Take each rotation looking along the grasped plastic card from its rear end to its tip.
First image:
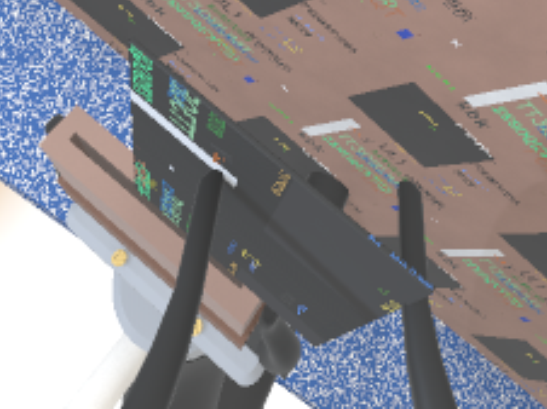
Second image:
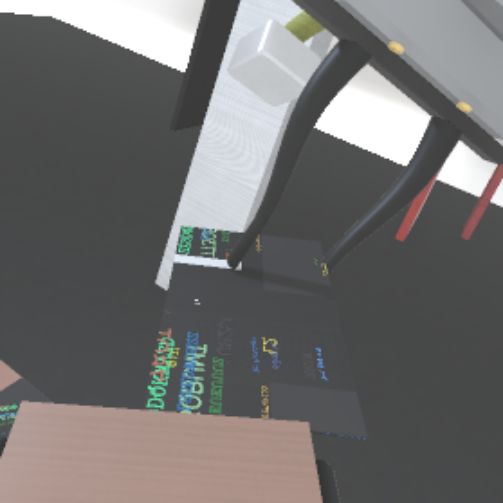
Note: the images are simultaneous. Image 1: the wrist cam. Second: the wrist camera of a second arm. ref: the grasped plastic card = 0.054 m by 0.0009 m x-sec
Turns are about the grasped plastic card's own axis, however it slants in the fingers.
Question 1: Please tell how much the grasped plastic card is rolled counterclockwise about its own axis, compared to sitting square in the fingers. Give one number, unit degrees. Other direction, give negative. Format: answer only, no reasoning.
-32
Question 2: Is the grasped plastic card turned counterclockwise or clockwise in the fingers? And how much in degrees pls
clockwise, 32°
